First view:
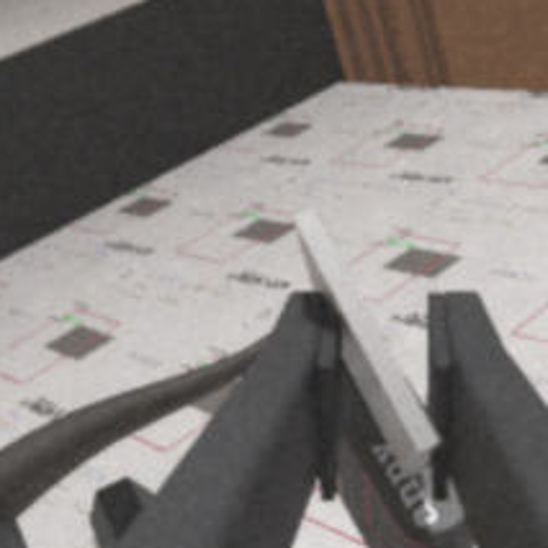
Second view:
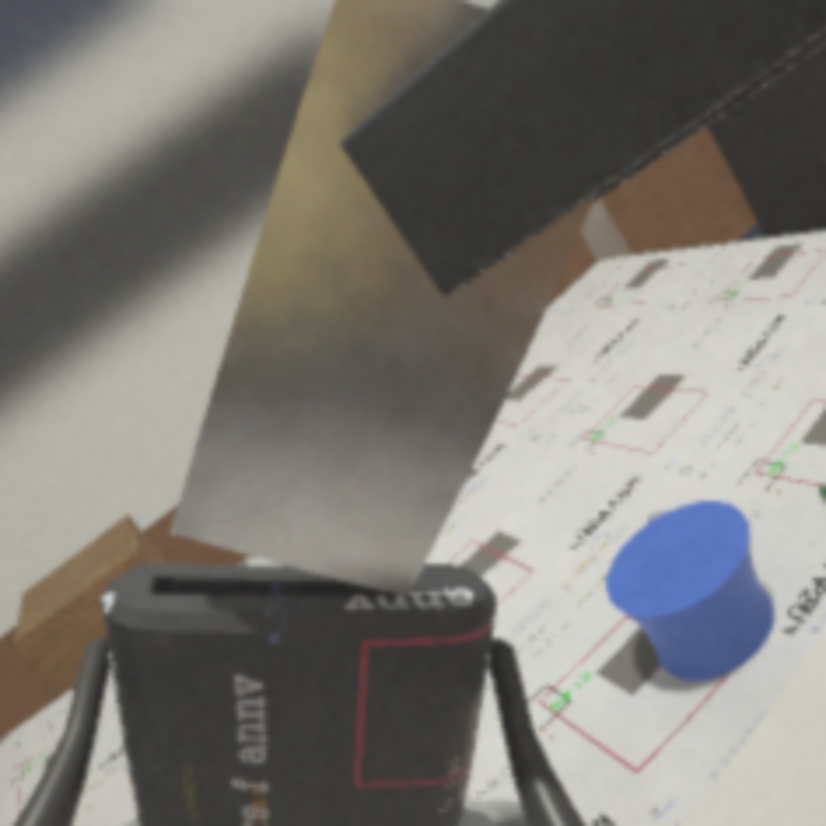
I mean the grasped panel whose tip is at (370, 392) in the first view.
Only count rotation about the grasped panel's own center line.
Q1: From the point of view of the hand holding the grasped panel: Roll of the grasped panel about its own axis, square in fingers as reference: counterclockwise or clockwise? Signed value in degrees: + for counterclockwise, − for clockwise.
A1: 28
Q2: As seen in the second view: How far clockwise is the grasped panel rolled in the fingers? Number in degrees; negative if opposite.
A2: -28
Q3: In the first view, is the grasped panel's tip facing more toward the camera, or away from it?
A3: Away
